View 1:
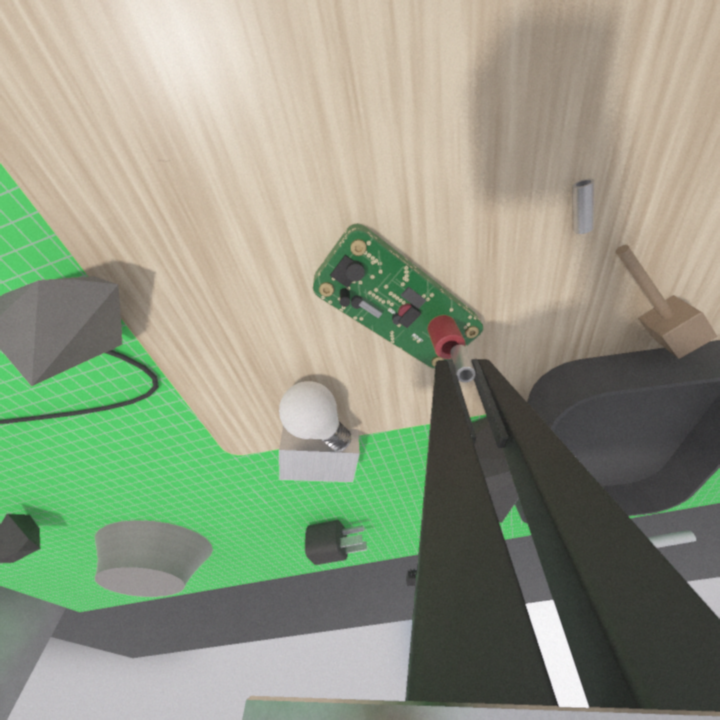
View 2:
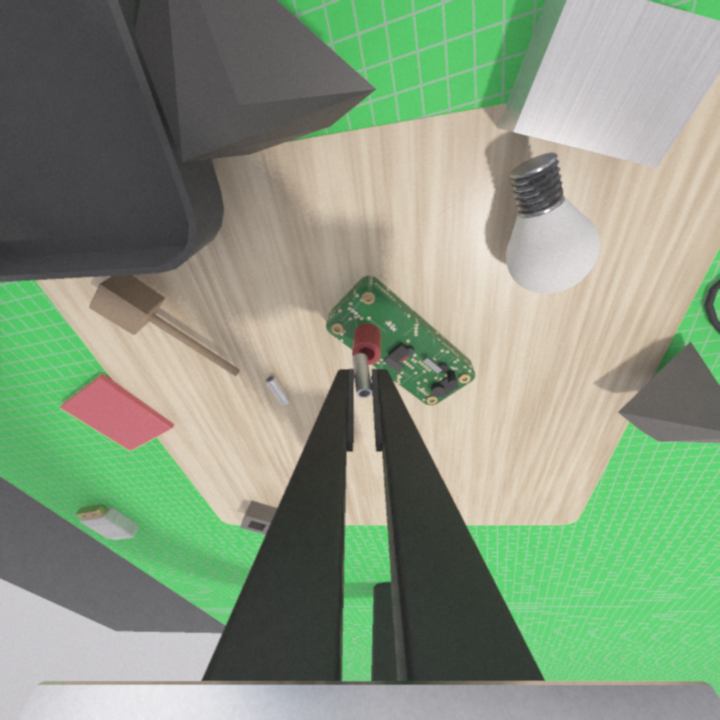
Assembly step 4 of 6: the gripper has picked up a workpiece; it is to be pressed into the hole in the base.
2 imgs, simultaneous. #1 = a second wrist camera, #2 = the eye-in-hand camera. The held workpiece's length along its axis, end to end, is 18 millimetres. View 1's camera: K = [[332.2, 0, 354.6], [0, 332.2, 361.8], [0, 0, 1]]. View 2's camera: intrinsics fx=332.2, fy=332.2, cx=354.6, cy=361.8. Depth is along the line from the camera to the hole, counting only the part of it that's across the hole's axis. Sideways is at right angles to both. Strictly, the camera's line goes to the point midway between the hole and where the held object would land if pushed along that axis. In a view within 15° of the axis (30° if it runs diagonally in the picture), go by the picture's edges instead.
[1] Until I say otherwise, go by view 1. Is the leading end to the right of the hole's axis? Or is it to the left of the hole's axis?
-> Right
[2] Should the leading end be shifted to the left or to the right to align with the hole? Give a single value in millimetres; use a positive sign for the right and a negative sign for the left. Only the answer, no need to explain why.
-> -2.3
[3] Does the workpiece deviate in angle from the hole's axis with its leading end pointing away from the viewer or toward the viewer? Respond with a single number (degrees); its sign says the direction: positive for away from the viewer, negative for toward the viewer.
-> 14
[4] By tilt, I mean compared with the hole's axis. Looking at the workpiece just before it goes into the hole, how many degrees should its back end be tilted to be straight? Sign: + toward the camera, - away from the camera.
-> -14°
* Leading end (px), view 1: (458, 352)
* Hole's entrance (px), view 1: (450, 347)
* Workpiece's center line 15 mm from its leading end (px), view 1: (464, 371)
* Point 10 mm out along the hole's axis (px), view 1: (457, 363)
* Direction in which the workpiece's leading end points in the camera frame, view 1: [0.13, -0.48, 0.87]
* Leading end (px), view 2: (359, 358)
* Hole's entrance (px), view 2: (366, 354)
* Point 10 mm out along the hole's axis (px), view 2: (365, 369)
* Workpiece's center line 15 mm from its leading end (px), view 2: (363, 387)
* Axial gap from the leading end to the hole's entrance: 3.2 mm
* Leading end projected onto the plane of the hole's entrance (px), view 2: (360, 354)
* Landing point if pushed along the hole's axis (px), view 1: (456, 347)
